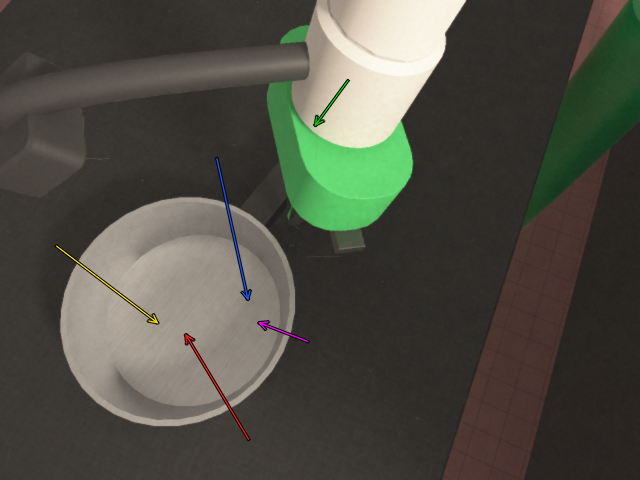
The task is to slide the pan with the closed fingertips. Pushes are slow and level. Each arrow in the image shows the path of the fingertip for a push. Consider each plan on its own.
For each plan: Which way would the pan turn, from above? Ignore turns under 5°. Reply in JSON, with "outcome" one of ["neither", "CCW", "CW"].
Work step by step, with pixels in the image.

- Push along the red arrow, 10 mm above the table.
Center of mass: (198, 301)
Path: (248, 439) to (186, 335)
Looking along the push, its line passes 19 mm left of the center of mass.
Pushing on the left turns it clockwise.
Answer: {"outcome": "CW"}

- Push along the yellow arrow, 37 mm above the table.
Center of mass: (198, 301)
Path: (56, 245) to (157, 322)
Looking along the push, its line passes 27 mm right of the center of mass.
Pushing on the right turns it counterclockwise.
Answer: {"outcome": "CCW"}
